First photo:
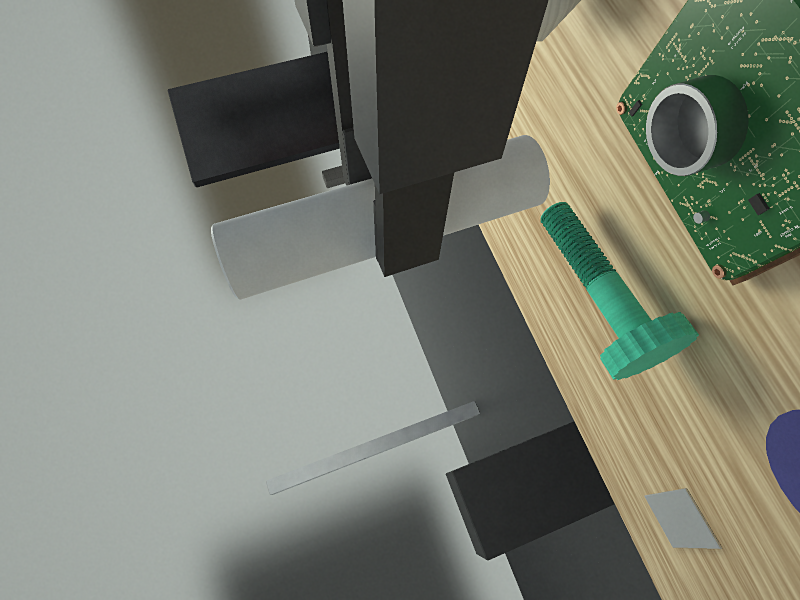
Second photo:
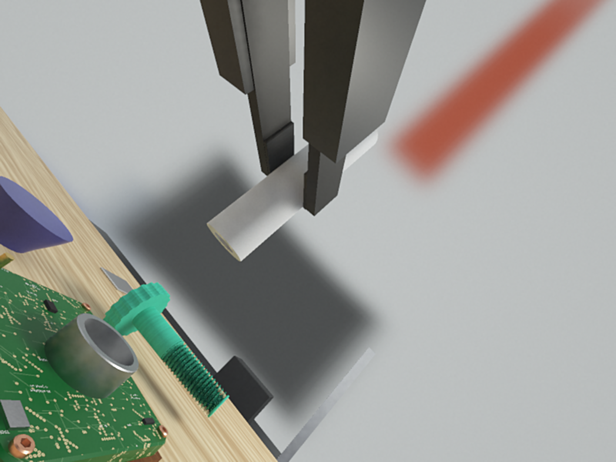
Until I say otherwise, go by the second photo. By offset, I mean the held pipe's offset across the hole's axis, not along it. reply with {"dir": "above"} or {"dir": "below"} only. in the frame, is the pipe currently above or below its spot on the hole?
{"dir": "above"}

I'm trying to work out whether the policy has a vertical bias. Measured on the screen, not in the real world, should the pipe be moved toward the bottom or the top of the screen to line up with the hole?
Bottom

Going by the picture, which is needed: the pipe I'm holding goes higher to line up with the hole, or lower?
lower

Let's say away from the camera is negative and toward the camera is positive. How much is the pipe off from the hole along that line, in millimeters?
+3.2 mm

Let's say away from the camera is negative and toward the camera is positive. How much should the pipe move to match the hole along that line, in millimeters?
-3.2 mm
